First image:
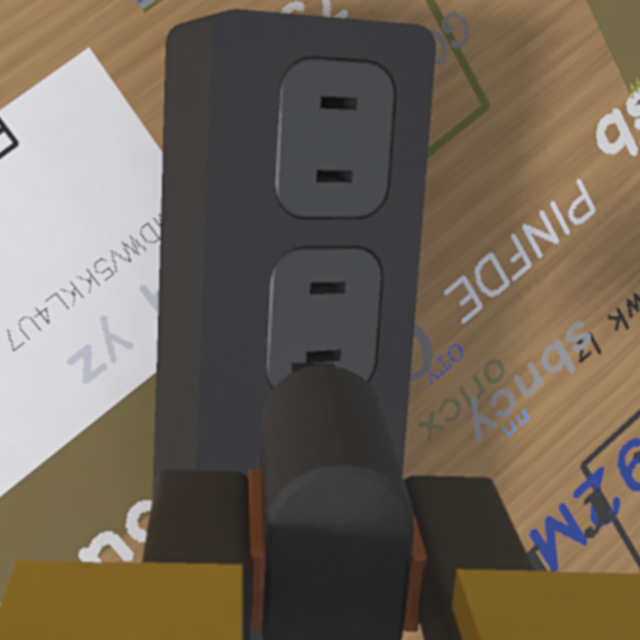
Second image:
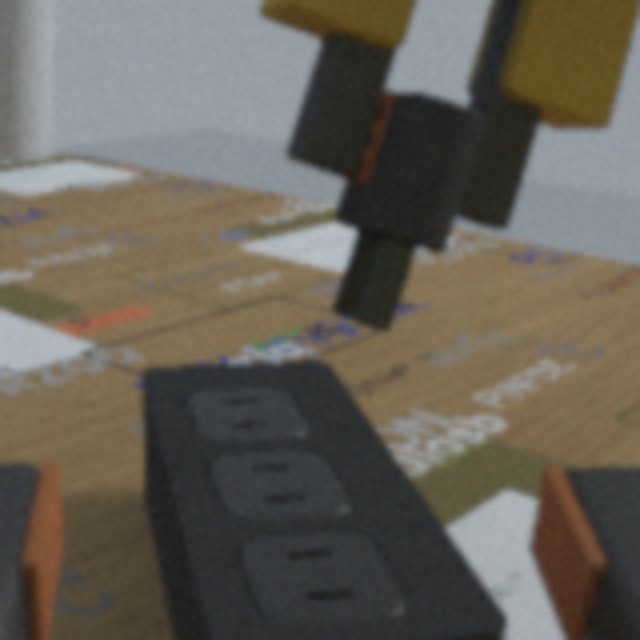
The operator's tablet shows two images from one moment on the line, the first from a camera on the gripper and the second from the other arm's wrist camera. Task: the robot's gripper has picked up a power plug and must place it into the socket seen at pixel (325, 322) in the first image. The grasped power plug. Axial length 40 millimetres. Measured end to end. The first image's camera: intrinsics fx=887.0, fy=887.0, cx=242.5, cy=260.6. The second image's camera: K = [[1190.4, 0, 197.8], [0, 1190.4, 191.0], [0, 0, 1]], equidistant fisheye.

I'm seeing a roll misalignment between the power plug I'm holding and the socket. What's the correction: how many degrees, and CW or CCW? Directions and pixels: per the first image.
3° CW
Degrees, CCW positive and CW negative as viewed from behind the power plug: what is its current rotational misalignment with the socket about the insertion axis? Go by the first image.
3°
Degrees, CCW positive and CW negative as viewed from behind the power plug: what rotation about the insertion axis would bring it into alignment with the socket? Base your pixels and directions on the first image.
-3°
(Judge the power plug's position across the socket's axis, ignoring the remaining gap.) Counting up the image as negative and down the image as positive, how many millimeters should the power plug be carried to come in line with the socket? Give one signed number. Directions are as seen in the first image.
-5 mm
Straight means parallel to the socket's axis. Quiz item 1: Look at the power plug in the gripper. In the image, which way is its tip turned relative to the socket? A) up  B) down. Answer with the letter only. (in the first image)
A
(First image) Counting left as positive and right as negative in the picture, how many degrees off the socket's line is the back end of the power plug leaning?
19°
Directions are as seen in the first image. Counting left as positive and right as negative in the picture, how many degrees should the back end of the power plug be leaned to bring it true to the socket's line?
-19°
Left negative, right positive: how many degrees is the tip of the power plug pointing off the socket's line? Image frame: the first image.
19°
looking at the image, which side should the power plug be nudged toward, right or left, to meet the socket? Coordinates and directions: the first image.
right
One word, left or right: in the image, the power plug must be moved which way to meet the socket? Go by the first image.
right
